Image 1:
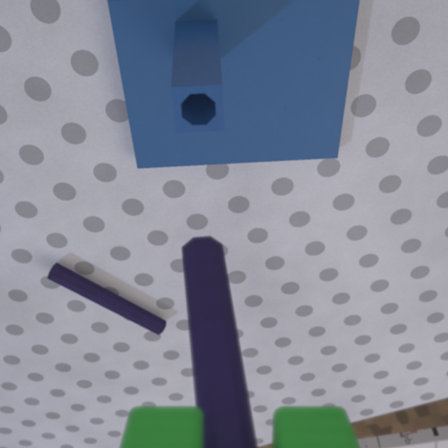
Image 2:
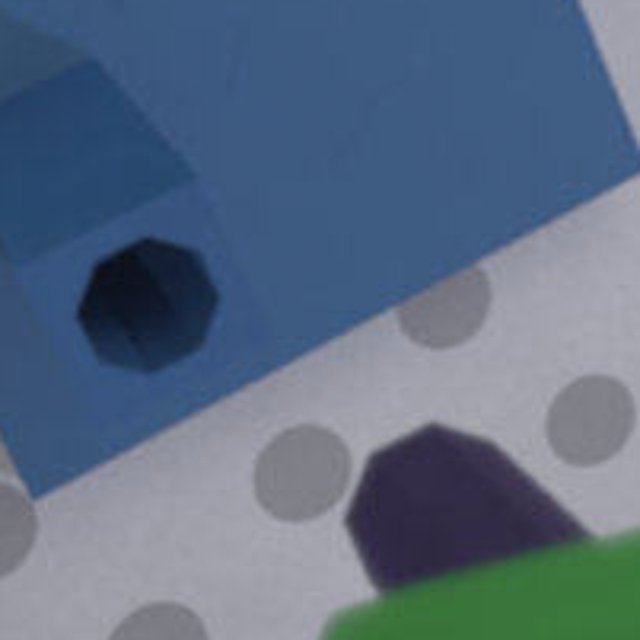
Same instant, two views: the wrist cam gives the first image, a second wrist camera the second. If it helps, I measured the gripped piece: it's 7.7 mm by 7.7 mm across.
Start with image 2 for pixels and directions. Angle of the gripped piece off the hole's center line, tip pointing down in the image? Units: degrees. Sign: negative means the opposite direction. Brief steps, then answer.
Tip at [431, 510]
10 mm back along its center line: [492, 579]
If it were straight, that would be at [499, 594]
The difference has a component of 16.5 px up in the image
At about 22.42 px/mm, that's 16.5 / 22.42 = 0.7 mm
Its tail end leans asin(0.7 / 10) = 4° that way, so its tip points down in the image
=> +4

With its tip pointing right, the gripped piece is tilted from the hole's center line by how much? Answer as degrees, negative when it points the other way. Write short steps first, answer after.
Tip at [431, 510]
10 mm back along its center line: [492, 579]
If it were straight, that would be at [499, 594]
The difference has a component of 6.2 px left
At about 22.83 px/mm, that's 6.2 / 22.83 = 0.3 mm
Its tail end leans asin(0.3 / 10) = 2° that way, so its tip points right
=> +2

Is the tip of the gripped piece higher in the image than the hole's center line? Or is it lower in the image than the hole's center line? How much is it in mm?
higher, 2.2 mm

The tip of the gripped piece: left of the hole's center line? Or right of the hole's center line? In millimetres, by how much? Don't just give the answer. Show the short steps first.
Tip at [431, 510], hole at [148, 305]
Gap along the axis ≈ 43.5 mm
Pushed straight in, it lands at [231, 261]
Its miss has a component of 83.9 px right
Scale that way ≈ 16.24 px/mm
Offset = 83.9 / 16.24 = 5.2 mm
=> right, 5.2 mm
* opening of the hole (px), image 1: [198, 109]
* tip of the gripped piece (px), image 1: [202, 251]
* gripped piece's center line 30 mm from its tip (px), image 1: [220, 389]
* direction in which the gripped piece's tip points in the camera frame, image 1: [-0.11, -0.70, 0.71]
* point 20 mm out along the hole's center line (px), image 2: [215, 409]
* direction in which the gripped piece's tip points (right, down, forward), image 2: [-0.39, -0.06, 0.92]
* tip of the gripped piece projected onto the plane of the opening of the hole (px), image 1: [200, 130]

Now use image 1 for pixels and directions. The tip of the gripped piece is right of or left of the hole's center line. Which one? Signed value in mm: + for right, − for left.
+0.4

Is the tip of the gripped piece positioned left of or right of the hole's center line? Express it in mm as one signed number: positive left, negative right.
-0.4
